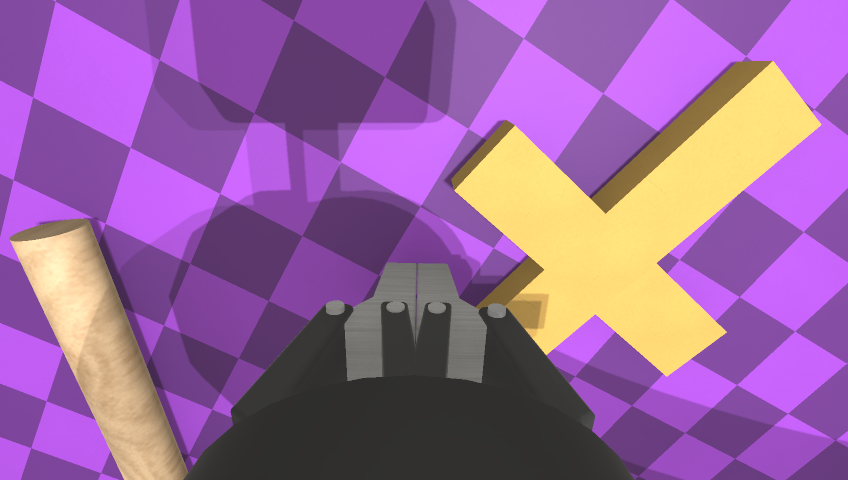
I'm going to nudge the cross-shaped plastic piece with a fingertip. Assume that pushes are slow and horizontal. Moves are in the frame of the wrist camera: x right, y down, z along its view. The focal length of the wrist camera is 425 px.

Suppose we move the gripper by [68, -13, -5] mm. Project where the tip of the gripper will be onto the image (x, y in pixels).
[631, 247]

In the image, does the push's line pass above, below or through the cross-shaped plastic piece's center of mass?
Through it

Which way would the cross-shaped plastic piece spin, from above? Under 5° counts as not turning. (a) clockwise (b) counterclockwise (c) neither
c
